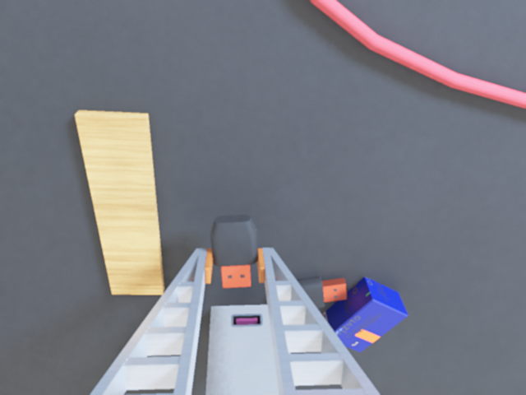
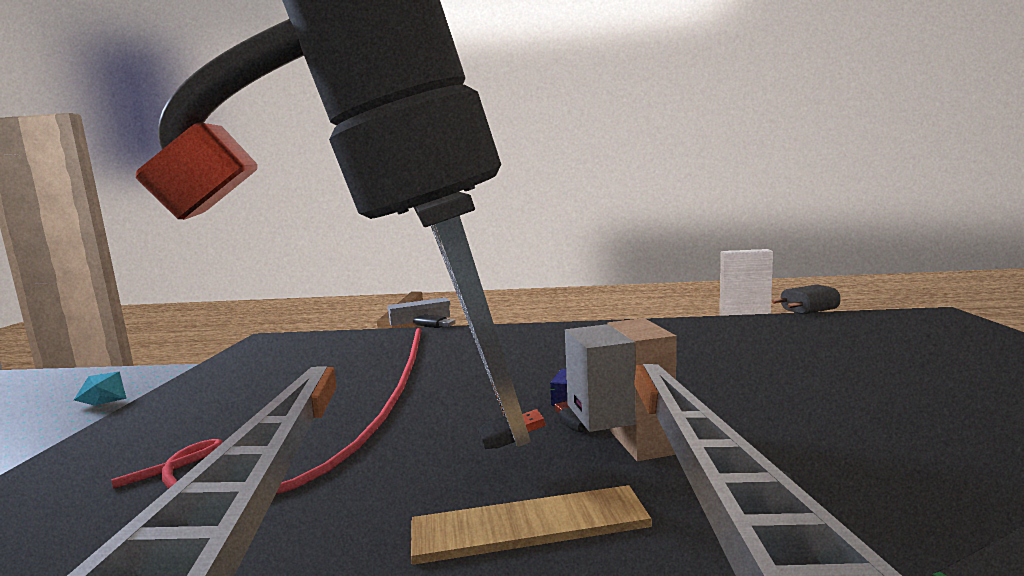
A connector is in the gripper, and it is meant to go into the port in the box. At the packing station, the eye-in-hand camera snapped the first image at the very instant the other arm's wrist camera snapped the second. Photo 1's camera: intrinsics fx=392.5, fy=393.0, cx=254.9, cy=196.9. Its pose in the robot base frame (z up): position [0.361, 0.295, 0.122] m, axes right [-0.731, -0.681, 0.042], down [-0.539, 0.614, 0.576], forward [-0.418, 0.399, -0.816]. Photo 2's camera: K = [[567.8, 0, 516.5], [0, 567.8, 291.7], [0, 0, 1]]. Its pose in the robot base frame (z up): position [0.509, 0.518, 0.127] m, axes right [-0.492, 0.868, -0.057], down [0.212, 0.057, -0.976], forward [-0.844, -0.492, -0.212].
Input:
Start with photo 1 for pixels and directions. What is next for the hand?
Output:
Tilt the connector's rear end 2° right and 11° towards the camera, pivoting on its tip. Move the connector 4 mm right and 3 mm towards the camera. Then slide it straight in.
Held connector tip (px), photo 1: (236, 284)
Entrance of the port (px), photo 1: (246, 320)
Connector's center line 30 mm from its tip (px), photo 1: (232, 223)
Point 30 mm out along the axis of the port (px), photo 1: (246, 273)
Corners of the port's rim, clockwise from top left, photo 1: (233, 315), (260, 315), (260, 324), (233, 325)
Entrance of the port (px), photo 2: (577, 402)
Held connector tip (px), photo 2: (541, 417)
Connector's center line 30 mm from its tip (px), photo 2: (484, 437)
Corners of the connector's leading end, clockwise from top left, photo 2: (536, 408), (543, 418), (545, 426), (538, 416)
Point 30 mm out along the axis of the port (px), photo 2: (521, 411)
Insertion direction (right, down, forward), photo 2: [0.97, -0.10, 0.20]
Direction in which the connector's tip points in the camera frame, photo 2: [0.94, -0.29, 0.20]
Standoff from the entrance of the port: 21 mm
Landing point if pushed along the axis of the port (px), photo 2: (580, 411)
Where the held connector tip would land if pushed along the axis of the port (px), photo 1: (237, 315)

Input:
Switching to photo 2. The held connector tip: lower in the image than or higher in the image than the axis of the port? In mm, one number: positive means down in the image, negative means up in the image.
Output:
+4

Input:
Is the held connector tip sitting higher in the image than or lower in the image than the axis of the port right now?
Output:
Lower

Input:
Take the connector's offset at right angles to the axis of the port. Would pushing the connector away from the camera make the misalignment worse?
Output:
No

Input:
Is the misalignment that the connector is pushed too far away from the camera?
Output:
No
